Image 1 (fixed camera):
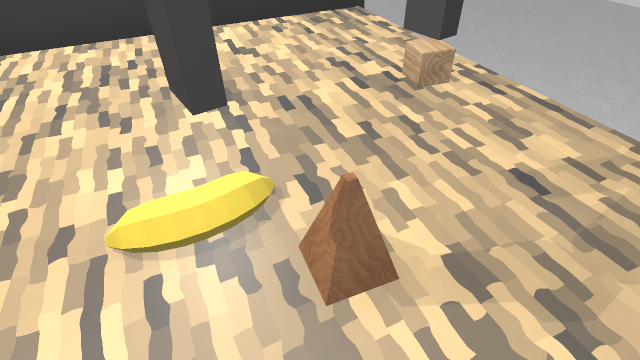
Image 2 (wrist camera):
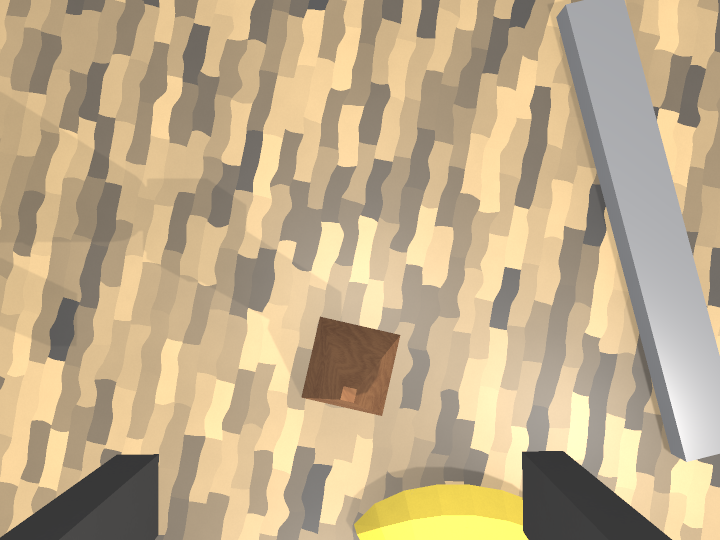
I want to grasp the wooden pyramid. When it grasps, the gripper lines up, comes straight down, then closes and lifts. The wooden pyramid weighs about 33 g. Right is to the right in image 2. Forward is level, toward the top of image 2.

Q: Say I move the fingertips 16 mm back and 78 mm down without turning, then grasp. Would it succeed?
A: No.

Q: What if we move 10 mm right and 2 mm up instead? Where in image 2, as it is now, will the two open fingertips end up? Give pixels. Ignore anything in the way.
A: (188, 496) and (556, 493)

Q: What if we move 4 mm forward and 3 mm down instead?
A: (163, 476) and (518, 473)

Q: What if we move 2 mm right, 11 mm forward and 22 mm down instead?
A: (191, 432) and (504, 430)
